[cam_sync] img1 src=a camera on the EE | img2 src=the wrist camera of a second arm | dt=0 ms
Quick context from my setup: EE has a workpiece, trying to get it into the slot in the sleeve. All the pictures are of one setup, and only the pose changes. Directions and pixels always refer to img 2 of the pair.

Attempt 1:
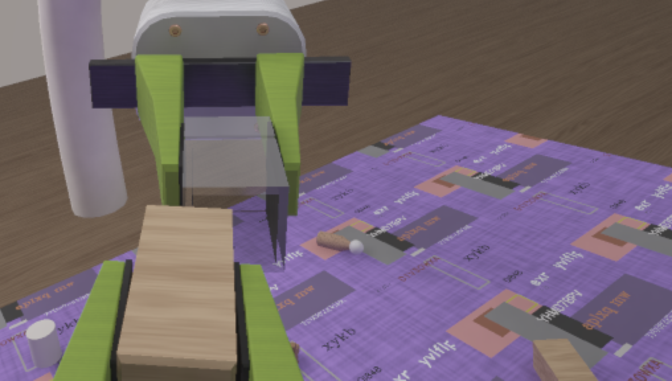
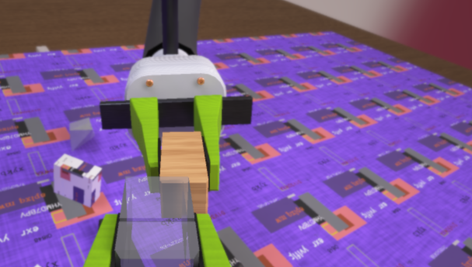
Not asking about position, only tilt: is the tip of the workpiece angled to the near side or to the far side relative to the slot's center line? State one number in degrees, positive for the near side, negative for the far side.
0
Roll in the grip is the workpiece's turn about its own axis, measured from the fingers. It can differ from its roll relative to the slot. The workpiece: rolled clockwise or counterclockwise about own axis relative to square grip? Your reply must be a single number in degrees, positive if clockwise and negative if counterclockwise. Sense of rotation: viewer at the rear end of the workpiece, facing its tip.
0
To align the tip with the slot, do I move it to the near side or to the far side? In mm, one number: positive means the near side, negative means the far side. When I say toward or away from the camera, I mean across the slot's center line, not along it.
+1.6
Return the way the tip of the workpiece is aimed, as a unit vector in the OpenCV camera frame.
[-0.04, 0.39, -0.92]

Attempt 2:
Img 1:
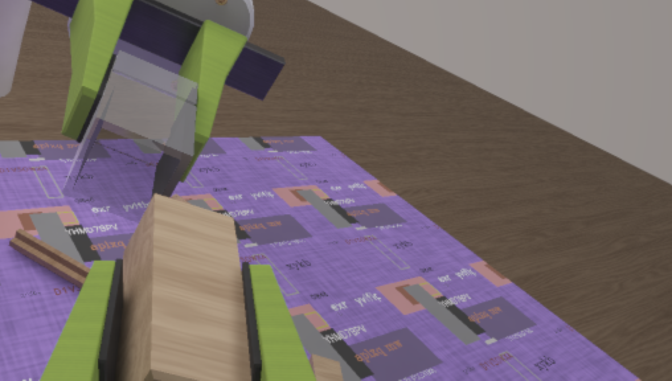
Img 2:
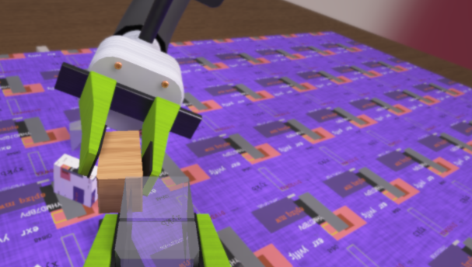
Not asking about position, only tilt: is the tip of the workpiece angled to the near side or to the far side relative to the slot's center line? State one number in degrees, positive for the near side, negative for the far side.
+1
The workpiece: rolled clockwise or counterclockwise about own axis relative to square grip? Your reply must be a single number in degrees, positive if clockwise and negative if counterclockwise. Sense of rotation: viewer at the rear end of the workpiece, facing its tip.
+22
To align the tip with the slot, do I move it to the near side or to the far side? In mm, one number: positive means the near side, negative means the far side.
+4.9
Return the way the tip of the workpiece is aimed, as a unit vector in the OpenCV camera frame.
[0.09, 0.38, -0.92]

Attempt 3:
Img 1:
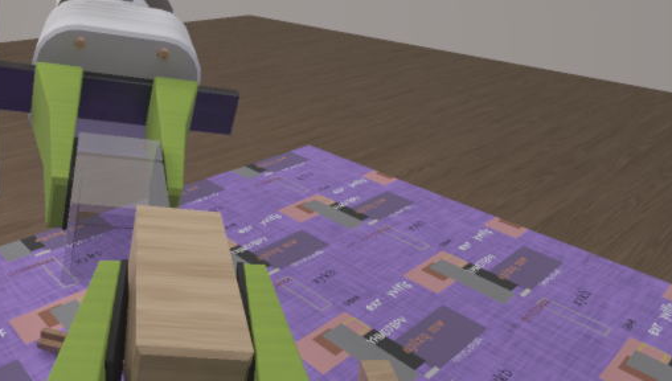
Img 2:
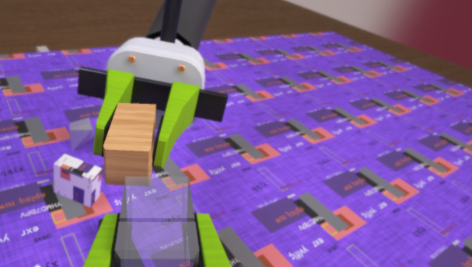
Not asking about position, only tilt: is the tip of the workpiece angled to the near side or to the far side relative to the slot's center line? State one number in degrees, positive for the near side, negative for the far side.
-3
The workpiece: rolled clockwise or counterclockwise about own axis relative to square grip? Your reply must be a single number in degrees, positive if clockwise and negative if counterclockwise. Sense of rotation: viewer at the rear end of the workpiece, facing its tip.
+7
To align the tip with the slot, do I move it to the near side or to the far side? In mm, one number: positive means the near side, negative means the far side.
-9.5
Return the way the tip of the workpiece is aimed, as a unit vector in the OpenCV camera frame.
[-0.04, 0.43, -0.90]
